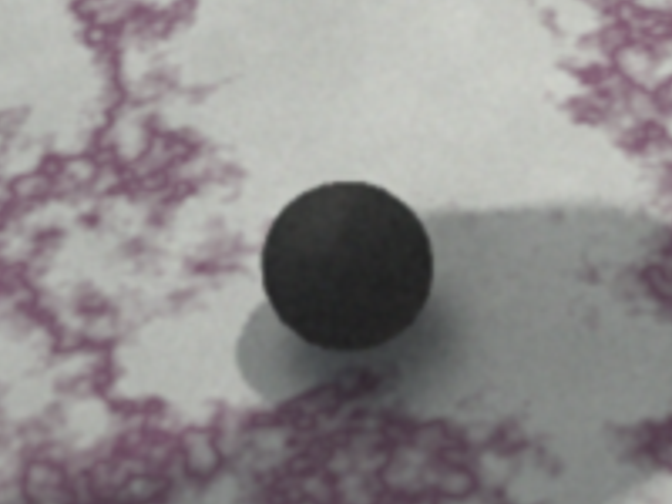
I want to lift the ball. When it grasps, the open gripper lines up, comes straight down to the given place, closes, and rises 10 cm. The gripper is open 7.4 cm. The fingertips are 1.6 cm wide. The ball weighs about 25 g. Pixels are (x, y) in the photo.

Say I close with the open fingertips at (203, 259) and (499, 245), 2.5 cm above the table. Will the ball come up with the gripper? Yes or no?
Yes
